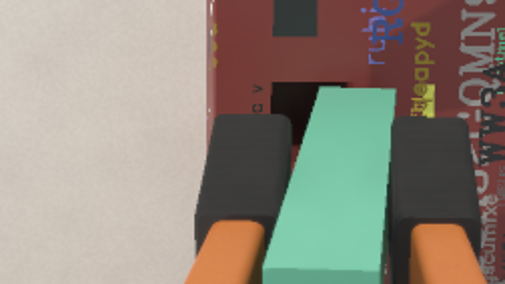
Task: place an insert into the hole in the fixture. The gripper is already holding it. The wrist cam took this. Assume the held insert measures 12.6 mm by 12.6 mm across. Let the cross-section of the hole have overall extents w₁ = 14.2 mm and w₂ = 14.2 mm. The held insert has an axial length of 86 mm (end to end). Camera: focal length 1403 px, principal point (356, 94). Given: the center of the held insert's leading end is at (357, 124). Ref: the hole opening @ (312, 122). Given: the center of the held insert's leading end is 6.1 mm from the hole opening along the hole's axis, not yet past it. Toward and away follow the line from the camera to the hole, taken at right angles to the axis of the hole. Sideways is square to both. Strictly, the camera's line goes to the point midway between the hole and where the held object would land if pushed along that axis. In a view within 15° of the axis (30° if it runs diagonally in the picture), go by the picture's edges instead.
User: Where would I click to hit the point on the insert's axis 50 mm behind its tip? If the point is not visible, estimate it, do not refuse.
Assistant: (339, 218)
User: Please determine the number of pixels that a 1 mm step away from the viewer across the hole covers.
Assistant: 5.6
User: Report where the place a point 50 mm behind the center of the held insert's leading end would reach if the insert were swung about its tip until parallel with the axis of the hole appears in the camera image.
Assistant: (405, 213)
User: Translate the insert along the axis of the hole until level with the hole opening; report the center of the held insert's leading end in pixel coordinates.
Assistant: (352, 116)
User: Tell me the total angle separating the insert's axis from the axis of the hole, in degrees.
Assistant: 10°
